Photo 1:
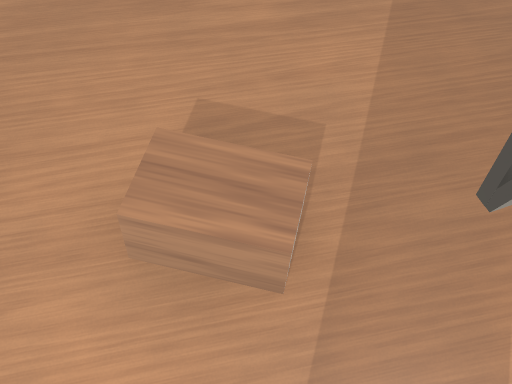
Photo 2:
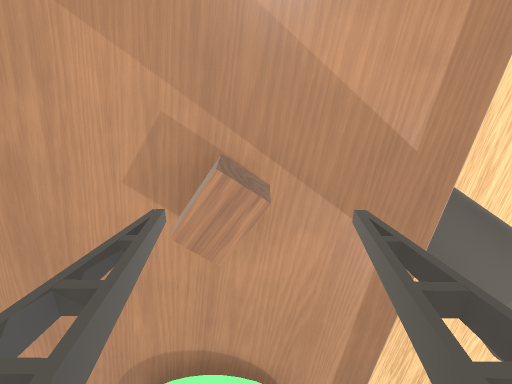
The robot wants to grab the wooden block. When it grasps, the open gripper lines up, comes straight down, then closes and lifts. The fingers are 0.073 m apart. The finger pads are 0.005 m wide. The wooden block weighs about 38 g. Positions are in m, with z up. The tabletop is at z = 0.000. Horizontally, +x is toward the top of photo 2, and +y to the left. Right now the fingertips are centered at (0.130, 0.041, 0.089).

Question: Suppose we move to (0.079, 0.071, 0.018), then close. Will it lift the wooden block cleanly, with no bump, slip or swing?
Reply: Yes.
